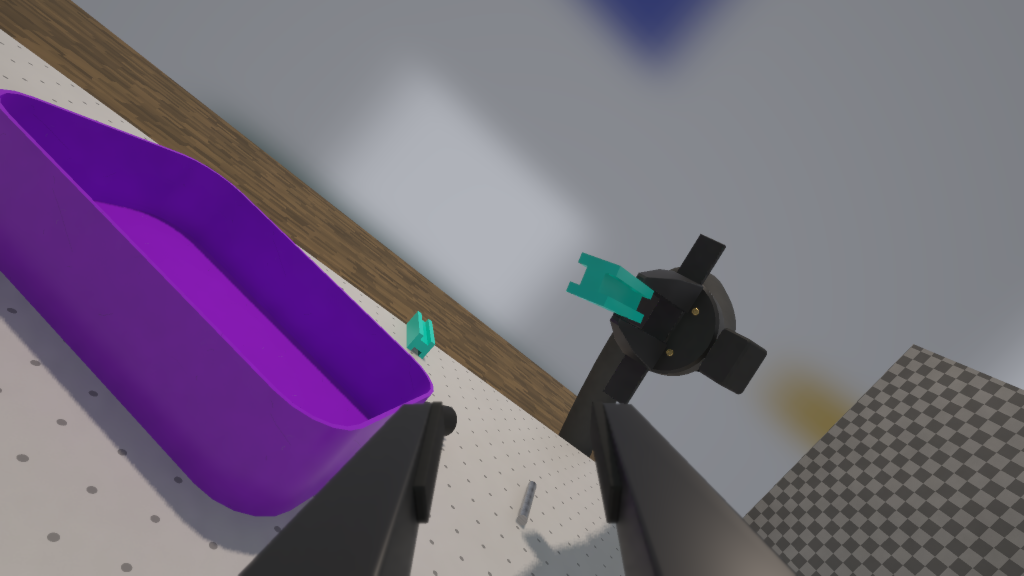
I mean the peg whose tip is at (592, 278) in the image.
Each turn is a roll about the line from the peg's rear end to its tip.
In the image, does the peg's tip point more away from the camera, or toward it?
toward

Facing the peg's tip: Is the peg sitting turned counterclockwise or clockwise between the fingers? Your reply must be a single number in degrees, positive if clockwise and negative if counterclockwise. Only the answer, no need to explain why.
-9
